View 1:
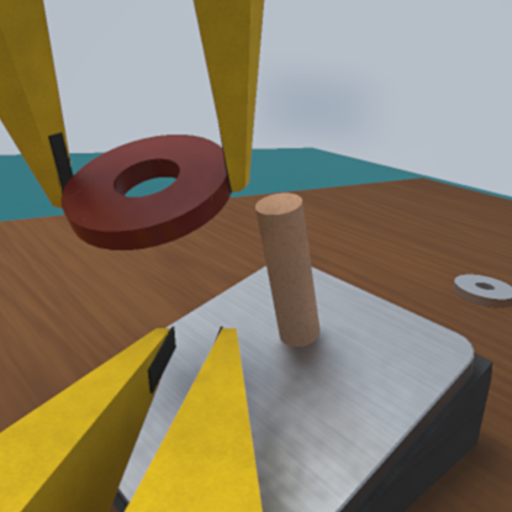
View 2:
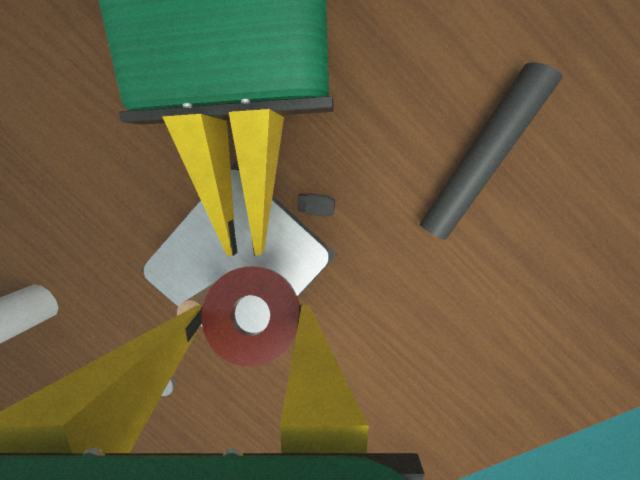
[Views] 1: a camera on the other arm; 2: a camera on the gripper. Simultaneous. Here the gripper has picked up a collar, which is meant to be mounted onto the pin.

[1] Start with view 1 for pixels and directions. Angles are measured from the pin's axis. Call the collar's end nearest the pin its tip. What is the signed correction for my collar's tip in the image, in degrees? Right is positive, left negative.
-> -2°
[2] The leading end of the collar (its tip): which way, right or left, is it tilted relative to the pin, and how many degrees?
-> Right, 2°
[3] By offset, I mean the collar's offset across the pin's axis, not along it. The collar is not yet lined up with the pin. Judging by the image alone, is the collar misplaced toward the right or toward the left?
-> Toward the left
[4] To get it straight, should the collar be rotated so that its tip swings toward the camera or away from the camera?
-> Toward the camera
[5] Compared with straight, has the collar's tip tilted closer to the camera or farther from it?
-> Farther from the camera.
